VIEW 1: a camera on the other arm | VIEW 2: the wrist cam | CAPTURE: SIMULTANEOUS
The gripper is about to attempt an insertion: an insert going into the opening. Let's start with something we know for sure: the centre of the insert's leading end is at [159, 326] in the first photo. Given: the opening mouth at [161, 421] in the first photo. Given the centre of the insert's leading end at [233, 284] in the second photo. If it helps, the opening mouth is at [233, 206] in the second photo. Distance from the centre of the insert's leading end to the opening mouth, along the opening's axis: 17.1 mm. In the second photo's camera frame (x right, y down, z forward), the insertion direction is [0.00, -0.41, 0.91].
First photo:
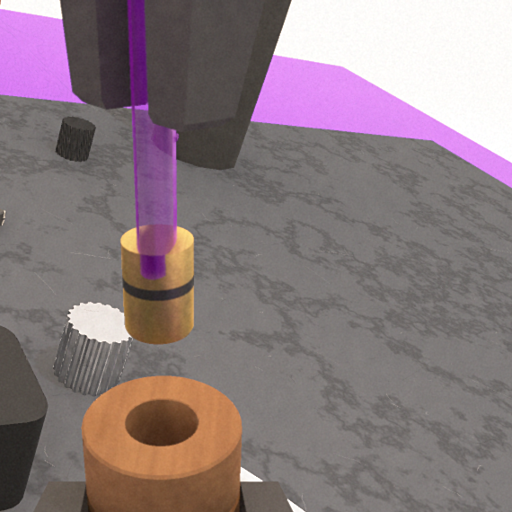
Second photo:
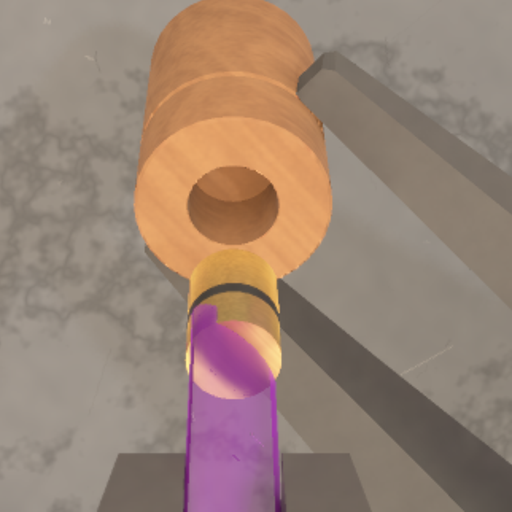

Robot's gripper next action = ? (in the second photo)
It's lined up and straight, so guide it straight in.

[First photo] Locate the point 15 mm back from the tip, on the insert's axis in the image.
[157, 232]

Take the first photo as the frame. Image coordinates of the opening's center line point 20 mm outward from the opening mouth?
[158, 309]

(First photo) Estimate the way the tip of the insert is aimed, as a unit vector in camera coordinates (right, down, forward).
[0.02, 0.89, 0.45]

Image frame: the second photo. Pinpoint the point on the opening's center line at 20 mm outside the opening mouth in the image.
[233, 299]

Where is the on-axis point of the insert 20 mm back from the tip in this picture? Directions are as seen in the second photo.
[233, 397]

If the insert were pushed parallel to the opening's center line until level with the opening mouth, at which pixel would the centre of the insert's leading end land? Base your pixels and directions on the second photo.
[233, 206]

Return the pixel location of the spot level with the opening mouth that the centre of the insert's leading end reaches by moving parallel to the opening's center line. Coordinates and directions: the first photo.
[161, 421]

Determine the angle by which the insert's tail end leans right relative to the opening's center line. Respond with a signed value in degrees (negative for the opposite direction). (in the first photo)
0
